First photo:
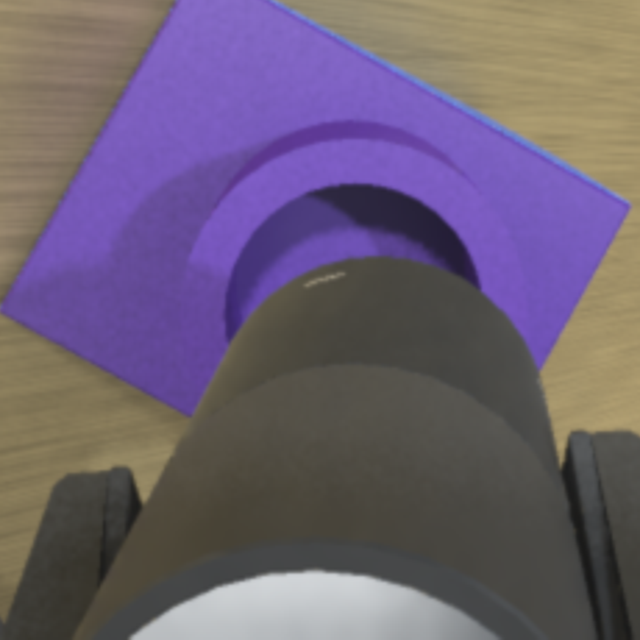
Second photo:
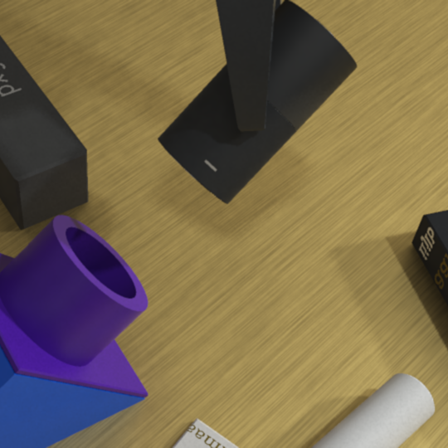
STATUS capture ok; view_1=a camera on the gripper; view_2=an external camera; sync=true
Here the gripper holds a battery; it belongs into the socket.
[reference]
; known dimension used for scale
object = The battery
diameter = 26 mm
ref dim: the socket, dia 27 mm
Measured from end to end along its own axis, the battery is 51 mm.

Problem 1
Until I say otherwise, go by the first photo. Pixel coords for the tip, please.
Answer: [379, 420]
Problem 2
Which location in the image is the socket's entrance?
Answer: [354, 312]
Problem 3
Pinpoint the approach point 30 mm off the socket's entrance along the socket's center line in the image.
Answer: [362, 394]
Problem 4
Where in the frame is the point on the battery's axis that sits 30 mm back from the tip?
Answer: [352, 611]
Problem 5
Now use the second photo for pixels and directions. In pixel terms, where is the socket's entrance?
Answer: [101, 262]
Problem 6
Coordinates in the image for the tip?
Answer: [192, 172]
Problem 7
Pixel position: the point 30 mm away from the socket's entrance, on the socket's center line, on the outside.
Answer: [176, 188]
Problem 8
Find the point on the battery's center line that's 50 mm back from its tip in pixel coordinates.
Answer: [321, 33]
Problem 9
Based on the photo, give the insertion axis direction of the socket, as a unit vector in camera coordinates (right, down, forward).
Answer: [-0.70, 0.68, 0.22]
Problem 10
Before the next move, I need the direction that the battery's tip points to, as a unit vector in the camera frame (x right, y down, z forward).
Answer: [-0.68, 0.72, 0.13]
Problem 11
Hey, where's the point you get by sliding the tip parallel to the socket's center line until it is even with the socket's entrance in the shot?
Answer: [99, 262]
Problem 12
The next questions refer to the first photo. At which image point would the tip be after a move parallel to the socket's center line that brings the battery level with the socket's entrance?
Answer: [365, 314]
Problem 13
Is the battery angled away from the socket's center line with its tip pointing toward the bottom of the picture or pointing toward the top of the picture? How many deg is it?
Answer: up, 3°
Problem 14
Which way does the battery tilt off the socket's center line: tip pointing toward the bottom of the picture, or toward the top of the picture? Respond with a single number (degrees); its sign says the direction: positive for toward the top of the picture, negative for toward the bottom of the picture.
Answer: 3
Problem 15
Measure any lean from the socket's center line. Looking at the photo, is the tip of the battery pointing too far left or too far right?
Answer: It's pointing too far right.
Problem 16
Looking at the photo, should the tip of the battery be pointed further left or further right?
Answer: It should be pointed further left.
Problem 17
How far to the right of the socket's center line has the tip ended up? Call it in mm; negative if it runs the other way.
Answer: 1
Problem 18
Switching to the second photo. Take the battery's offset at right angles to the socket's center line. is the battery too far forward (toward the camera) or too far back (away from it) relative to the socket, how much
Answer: too far forward, 1 mm
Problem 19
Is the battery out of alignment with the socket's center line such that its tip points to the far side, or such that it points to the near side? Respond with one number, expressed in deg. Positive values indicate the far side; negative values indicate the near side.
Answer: -5
